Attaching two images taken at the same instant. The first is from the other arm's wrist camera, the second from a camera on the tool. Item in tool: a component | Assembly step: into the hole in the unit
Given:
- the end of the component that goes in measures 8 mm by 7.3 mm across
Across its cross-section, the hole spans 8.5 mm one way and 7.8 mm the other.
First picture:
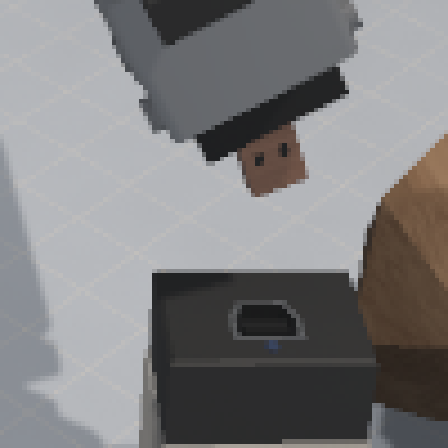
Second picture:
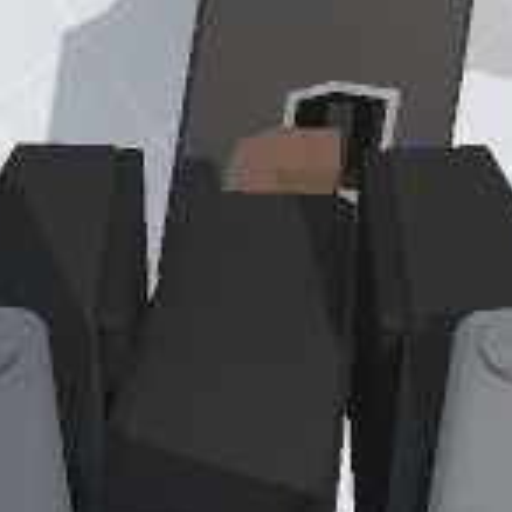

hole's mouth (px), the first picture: (265, 320)
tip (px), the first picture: (274, 178)
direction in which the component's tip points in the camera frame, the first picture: [0.29, 0.83, 0.48]
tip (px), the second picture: (289, 175)
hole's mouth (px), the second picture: (336, 140)
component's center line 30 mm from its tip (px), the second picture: (235, 431)
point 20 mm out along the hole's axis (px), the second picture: (342, 180)
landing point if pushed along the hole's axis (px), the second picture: (292, 133)
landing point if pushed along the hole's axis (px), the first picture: (261, 305)
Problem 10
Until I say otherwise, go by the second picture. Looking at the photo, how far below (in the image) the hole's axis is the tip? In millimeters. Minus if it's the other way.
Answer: -0.6
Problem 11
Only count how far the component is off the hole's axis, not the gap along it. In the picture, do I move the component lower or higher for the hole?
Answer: Move it lower in the picture.
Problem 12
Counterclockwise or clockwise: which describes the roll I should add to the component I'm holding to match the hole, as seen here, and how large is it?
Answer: Clockwise, 8.4°.
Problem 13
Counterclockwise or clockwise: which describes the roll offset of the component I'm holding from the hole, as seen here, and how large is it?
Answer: Counterclockwise, 8.4°.
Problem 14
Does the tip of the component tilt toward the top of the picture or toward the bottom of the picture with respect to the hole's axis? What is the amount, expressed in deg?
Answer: up, 18.1 degrees
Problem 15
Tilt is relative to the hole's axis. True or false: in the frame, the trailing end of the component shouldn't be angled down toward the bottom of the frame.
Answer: True
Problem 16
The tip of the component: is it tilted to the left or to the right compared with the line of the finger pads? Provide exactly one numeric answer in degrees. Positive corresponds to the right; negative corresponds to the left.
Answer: 6.6
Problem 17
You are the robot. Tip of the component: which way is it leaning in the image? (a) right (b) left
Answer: a
